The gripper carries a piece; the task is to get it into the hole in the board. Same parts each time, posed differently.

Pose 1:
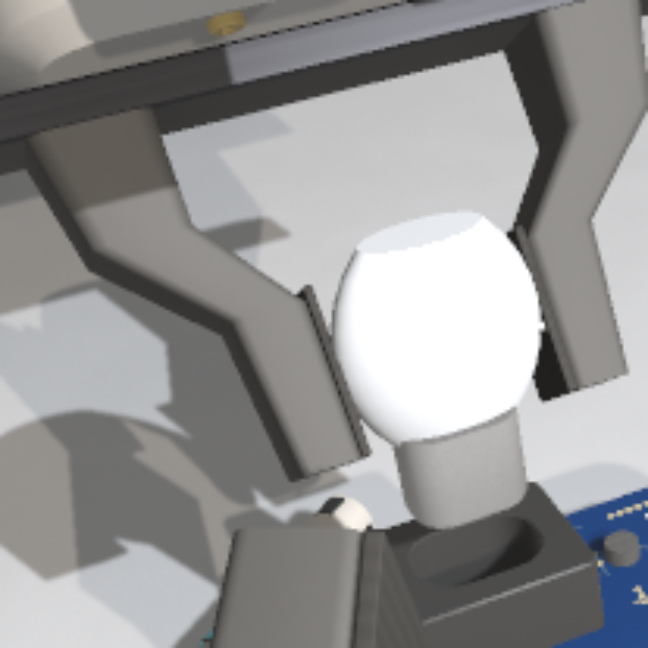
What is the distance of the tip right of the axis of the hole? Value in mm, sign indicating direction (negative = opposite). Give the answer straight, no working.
0.0
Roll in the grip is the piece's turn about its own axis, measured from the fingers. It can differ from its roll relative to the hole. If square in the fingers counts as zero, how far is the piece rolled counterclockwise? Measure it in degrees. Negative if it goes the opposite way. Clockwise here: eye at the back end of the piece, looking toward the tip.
0
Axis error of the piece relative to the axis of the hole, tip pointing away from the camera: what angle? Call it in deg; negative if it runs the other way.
0

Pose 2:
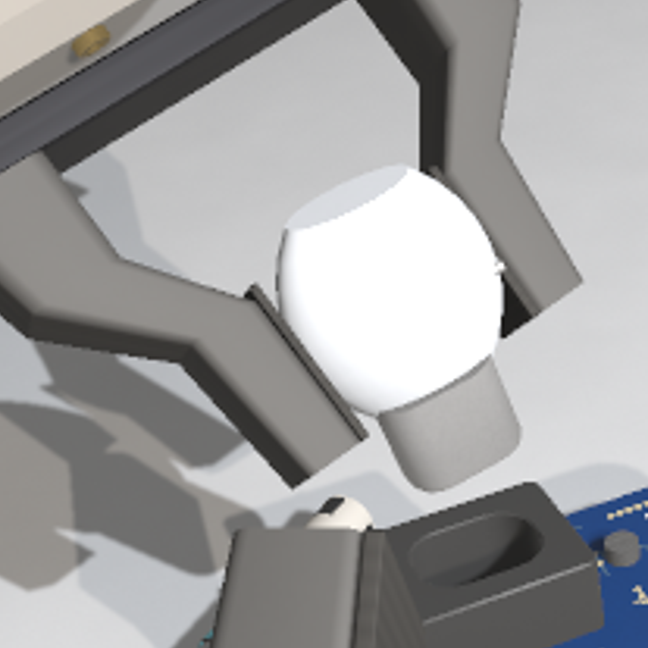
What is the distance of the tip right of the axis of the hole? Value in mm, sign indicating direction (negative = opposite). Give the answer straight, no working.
0.6
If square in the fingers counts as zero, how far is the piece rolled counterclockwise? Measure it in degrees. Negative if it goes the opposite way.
-12
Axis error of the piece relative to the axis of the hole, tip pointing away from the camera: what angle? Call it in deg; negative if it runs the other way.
3

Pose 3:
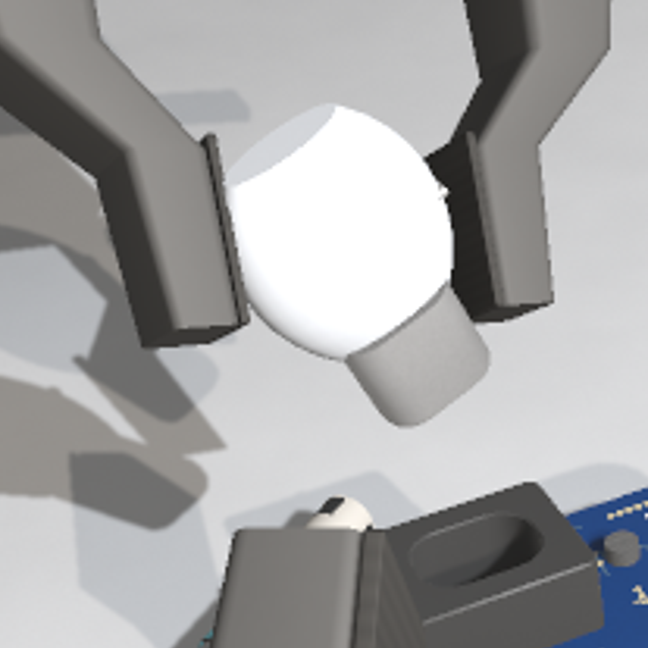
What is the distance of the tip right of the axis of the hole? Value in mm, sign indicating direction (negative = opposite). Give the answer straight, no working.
-1.6
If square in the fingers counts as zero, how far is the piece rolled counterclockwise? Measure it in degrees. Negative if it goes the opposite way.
-1
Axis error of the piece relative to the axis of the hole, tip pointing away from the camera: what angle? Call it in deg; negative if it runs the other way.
7

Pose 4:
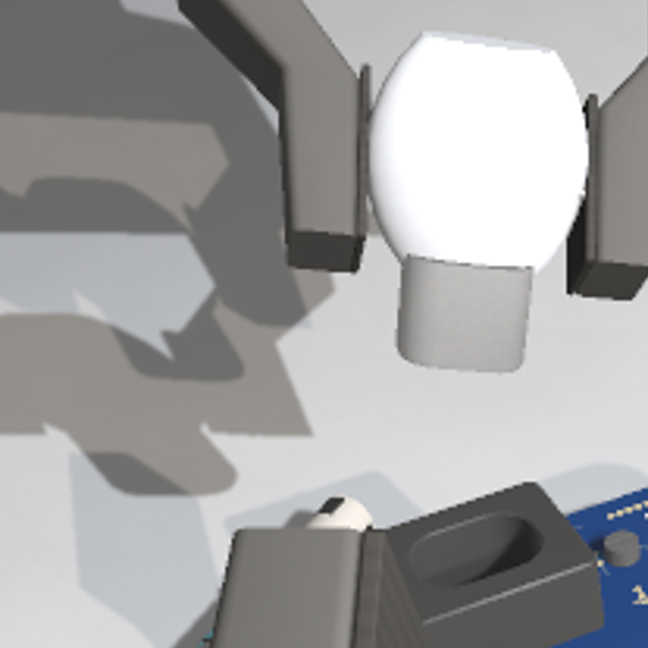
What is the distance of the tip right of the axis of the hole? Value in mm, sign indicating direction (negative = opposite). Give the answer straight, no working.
2.5
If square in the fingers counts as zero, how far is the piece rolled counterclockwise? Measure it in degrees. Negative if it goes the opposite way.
0
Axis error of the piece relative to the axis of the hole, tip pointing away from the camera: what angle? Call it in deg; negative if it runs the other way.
-12

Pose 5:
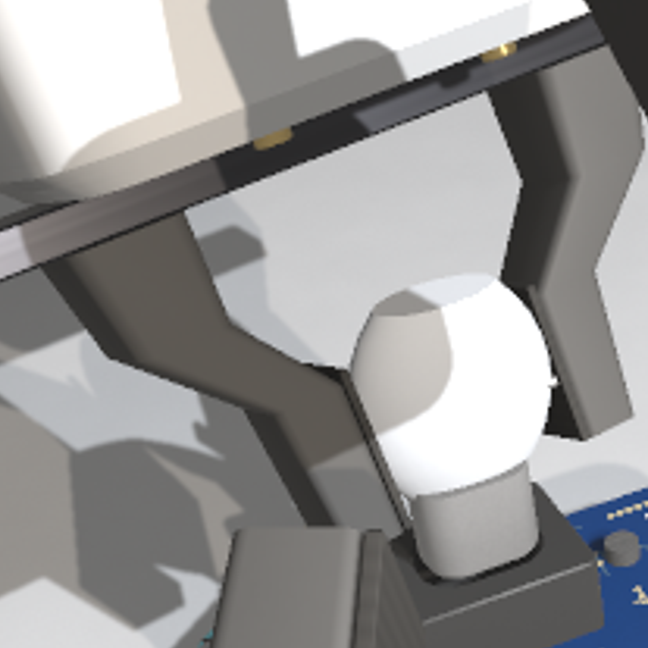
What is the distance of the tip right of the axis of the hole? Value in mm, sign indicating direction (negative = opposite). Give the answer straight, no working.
0.6
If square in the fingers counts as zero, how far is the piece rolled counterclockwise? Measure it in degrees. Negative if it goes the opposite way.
-10
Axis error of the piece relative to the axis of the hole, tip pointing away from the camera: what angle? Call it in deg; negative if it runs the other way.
0

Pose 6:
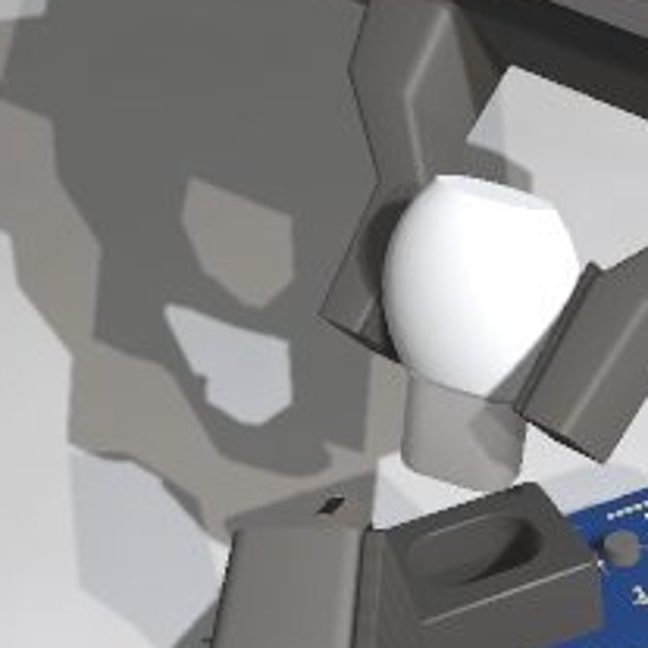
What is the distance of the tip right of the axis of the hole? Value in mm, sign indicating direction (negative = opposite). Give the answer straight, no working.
-0.3
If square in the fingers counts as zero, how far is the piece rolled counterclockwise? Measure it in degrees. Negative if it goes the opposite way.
18
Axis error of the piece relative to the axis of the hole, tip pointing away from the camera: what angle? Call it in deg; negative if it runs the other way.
-6

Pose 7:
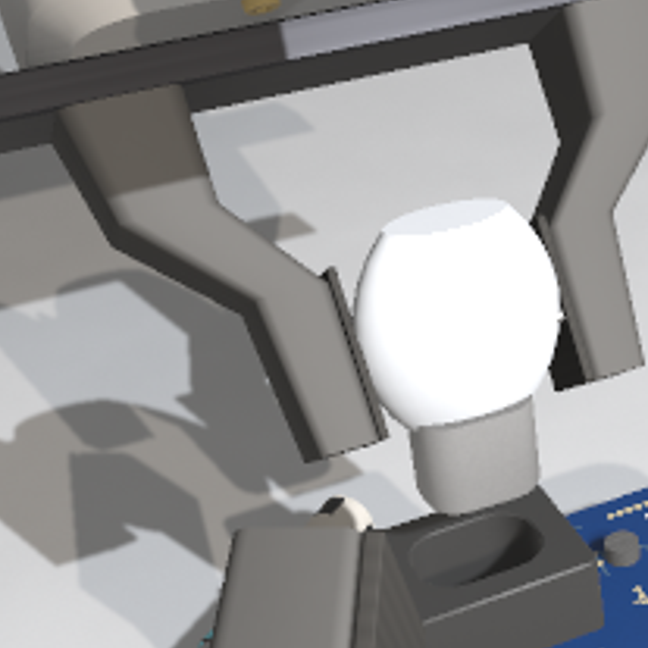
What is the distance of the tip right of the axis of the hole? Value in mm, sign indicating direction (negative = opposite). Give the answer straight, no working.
2.2
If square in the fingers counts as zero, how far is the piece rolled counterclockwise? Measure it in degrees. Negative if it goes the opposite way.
0
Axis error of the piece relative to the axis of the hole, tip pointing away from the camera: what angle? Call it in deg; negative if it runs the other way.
0

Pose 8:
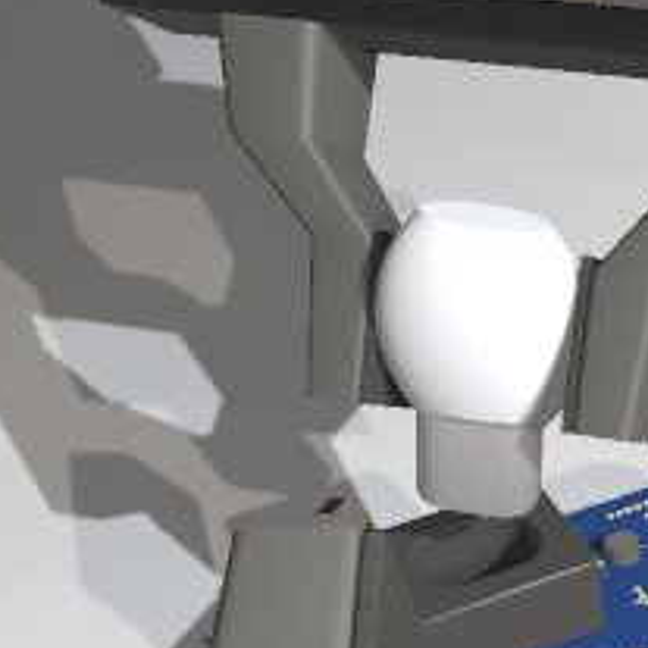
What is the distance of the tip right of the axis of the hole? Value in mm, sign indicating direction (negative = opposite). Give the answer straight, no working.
1.9
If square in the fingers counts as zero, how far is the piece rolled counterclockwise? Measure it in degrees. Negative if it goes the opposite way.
11
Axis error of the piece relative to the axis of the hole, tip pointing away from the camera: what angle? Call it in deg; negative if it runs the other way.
-2
